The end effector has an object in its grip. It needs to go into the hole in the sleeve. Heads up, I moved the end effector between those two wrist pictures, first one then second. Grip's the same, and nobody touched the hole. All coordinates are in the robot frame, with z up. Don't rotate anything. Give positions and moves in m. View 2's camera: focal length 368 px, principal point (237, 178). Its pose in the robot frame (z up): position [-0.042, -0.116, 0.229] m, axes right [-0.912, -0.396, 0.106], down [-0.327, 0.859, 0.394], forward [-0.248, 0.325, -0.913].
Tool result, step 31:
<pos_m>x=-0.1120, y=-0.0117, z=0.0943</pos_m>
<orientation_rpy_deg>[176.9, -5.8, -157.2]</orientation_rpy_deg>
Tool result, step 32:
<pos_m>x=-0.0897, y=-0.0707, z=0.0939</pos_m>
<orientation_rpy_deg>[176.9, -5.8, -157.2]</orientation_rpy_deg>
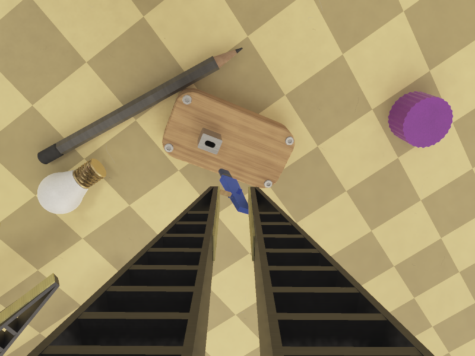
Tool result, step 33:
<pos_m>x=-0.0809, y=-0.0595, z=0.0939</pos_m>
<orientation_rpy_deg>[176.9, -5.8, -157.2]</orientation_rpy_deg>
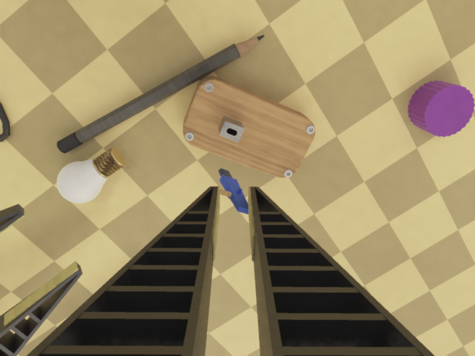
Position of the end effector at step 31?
x=-0.1120, y=-0.0117, z=0.0943
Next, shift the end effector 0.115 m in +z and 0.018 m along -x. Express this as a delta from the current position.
x=-0.0180, y=0.0000, z=0.1150
